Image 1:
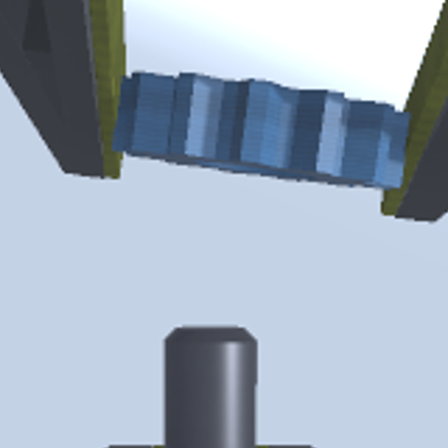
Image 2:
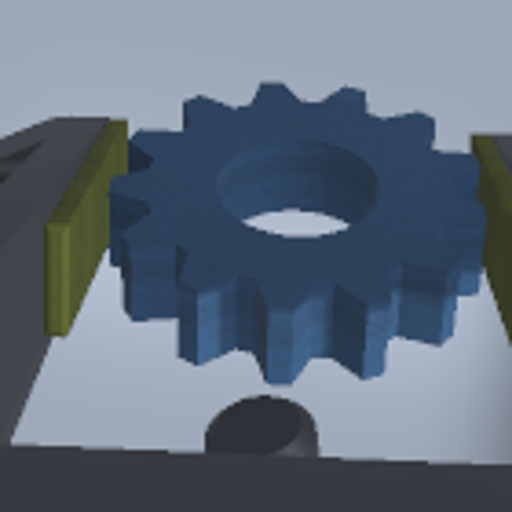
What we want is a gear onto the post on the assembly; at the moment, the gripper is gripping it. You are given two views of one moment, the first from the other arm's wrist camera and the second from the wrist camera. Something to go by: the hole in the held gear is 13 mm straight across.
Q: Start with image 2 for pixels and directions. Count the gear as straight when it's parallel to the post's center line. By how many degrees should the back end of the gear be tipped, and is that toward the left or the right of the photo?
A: 7°, toward the left.

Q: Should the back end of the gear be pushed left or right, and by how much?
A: Left, 7°

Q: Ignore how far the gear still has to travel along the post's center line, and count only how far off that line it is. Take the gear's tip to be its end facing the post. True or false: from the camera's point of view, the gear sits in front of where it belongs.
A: False

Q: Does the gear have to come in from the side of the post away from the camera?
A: Yes

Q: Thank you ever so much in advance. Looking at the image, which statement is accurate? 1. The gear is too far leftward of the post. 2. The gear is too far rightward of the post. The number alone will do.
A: 2
